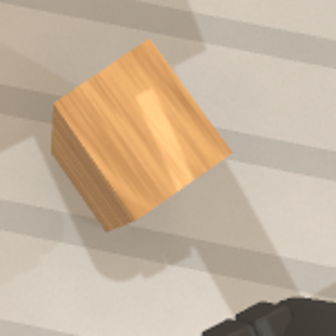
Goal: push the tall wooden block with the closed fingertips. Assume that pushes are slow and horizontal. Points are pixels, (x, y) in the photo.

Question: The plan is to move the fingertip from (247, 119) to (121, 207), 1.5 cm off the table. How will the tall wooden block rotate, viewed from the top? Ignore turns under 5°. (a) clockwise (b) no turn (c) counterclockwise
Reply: a
